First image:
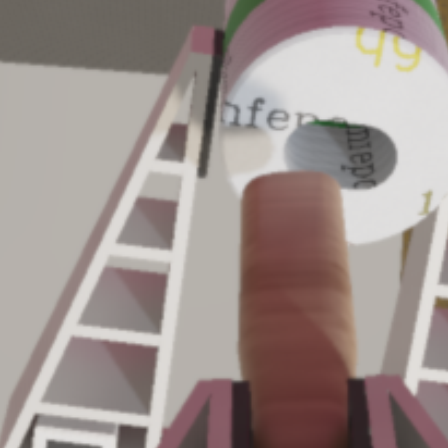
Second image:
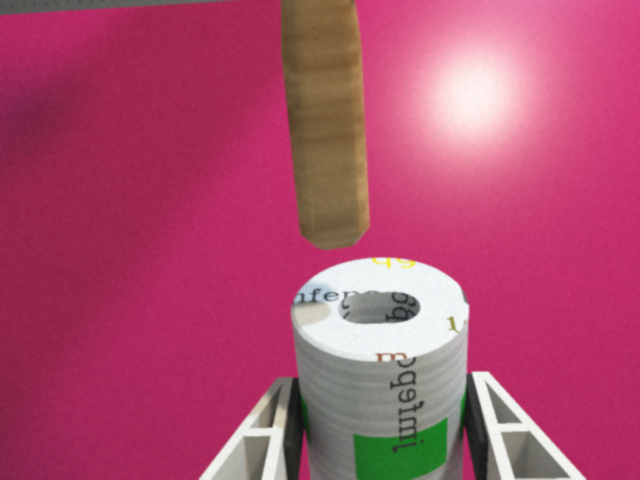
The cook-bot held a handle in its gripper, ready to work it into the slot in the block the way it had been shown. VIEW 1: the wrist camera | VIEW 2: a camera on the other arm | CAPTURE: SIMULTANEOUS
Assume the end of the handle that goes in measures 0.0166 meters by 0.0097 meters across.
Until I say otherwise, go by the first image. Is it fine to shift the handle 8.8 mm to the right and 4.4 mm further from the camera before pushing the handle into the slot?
No. Roll the handle 11 degrees clockwise, as seen from its tail end. Then make that move, and guide it straight in.
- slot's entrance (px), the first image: (340, 155)
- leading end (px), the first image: (291, 185)
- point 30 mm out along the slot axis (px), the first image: (349, 245)
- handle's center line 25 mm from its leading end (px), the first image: (294, 268)
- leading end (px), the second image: (335, 242)
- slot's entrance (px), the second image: (378, 307)
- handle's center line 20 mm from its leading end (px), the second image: (330, 164)
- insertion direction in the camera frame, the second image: [0.08, 0.87, 0.48]
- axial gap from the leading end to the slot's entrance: 17.4 mm
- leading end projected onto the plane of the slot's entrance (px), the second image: (340, 303)
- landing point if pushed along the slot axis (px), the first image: (289, 136)
